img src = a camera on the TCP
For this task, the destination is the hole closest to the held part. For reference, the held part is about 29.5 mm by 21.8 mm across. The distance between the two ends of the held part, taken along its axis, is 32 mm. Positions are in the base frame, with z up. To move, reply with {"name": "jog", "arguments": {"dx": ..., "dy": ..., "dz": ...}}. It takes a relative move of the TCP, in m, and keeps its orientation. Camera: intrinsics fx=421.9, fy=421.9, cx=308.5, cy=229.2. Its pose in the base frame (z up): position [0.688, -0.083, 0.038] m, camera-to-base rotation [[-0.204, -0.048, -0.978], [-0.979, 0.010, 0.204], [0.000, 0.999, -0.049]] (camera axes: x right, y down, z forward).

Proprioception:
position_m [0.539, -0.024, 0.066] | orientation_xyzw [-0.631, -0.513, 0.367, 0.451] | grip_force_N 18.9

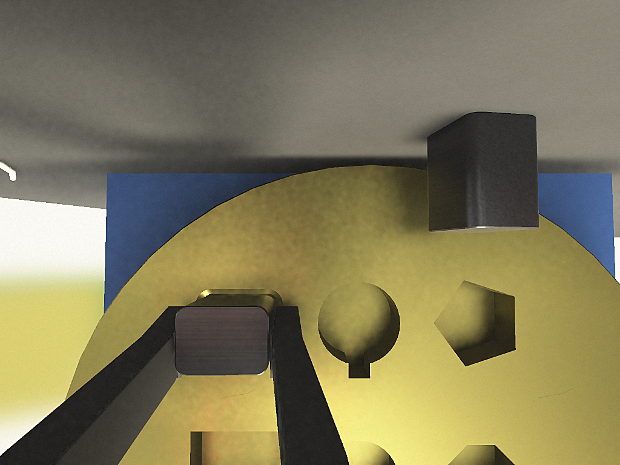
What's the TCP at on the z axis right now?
0.066 m

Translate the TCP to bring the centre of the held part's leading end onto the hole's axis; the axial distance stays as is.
{"name": "jog", "arguments": {"dx": 0.000, "dy": 0.000, "dz": 0.000}}
